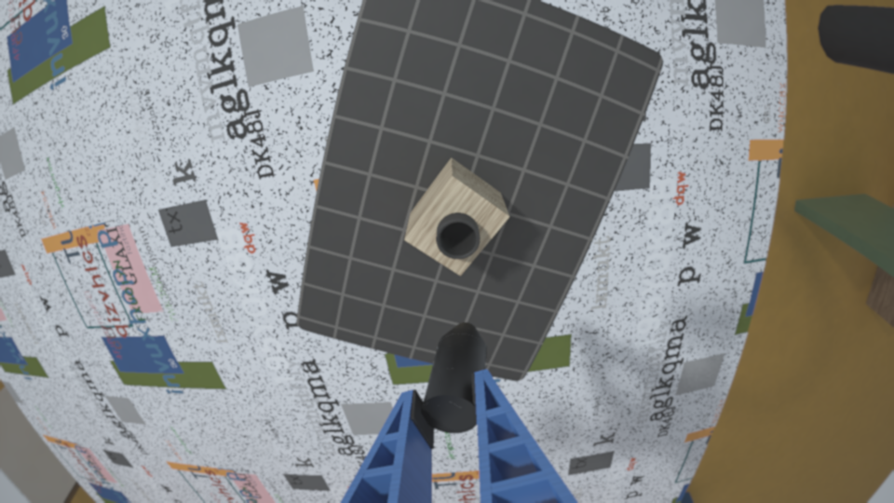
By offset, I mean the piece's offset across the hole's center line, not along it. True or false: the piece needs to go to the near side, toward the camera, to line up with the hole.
True
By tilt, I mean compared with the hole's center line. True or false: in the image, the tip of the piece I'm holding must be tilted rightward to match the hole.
False
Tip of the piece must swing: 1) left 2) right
1
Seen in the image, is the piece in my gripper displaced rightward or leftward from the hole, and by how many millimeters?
Rightward, 1 mm
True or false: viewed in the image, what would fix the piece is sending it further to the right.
False
